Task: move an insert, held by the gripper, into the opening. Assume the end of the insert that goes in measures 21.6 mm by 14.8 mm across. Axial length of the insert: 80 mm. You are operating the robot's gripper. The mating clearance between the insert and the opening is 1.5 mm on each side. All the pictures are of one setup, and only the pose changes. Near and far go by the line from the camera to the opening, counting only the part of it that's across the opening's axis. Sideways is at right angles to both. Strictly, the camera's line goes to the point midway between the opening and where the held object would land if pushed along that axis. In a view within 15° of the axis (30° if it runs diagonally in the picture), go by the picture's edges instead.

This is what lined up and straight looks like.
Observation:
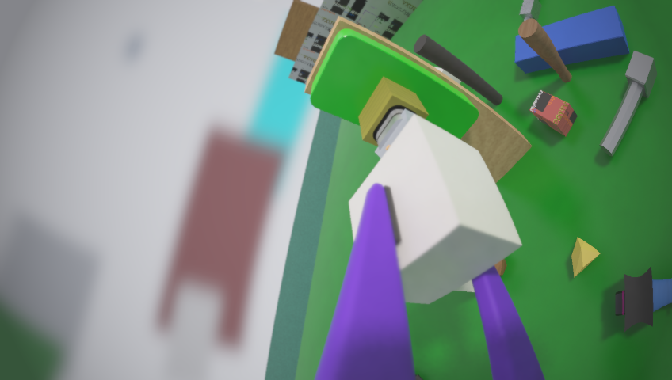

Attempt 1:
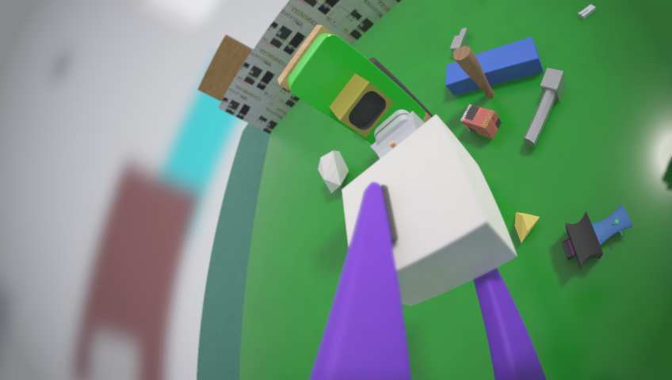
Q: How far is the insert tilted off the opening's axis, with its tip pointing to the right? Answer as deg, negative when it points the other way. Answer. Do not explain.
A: 14.6

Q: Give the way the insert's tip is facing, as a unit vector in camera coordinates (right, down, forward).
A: [-0.02, -0.71, 0.70]

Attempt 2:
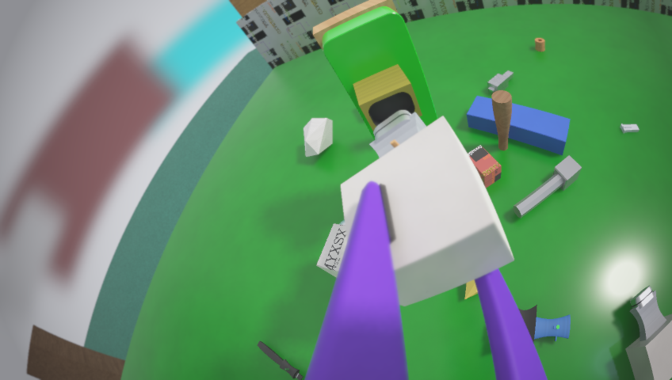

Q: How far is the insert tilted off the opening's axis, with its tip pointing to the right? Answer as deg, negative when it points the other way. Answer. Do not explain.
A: 0.9

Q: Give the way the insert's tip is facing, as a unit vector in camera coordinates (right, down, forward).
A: [-0.02, -0.71, 0.70]

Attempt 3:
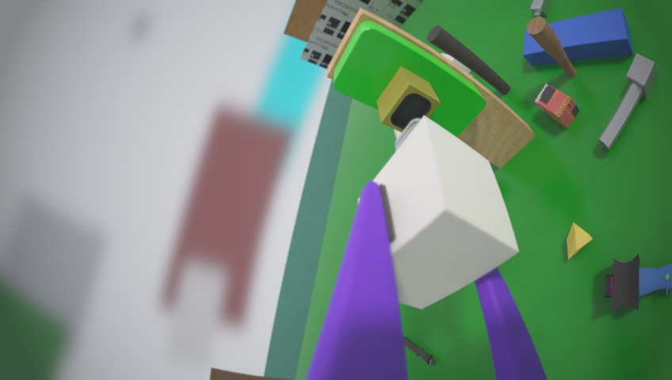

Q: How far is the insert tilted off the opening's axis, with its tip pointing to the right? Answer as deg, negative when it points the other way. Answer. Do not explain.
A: 3.6

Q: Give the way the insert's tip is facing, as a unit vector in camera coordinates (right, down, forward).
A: [0.16, -0.65, 0.74]

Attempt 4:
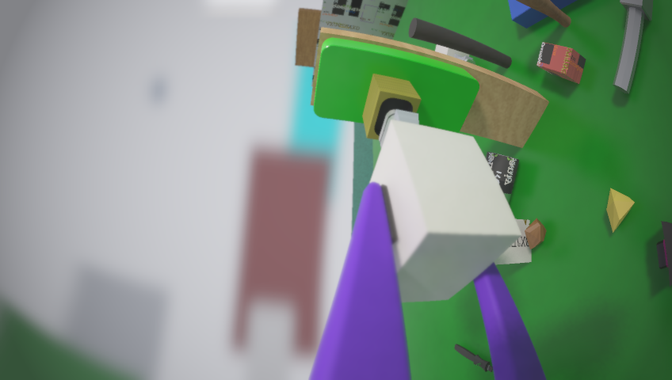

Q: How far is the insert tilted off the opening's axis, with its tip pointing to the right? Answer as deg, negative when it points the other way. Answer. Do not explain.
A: 0.0

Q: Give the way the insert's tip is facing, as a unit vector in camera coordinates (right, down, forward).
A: [-0.02, -0.71, 0.70]

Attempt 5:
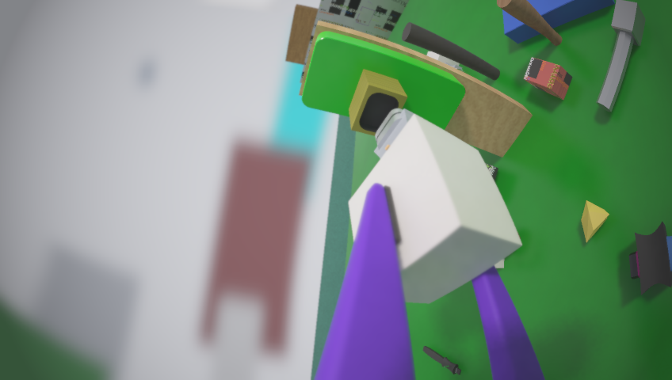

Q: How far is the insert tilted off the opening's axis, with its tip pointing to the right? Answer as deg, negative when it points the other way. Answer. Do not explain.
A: -0.3

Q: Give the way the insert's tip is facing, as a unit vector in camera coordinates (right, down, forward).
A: [-0.02, -0.72, 0.69]

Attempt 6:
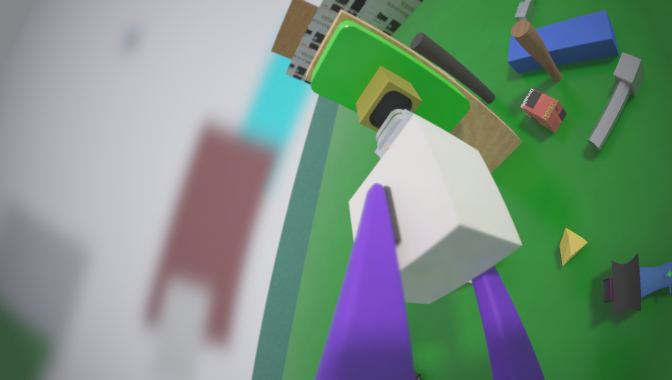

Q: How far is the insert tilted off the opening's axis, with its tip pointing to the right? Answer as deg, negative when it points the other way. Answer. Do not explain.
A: 0.0

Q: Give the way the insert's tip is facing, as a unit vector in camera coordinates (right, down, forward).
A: [-0.02, -0.71, 0.70]

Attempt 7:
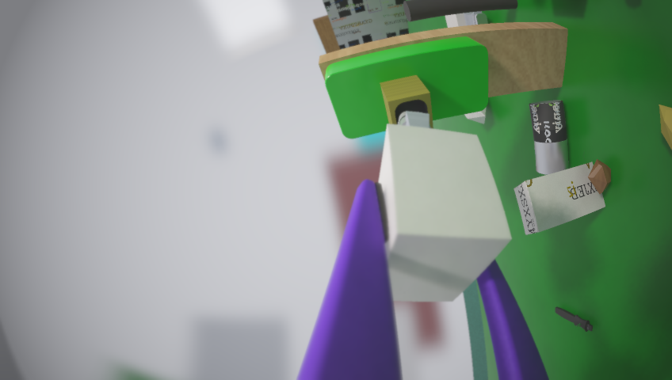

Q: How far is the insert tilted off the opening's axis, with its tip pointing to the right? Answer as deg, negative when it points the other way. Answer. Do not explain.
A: 6.8

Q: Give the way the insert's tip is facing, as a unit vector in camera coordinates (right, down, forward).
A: [0.12, -0.72, 0.69]
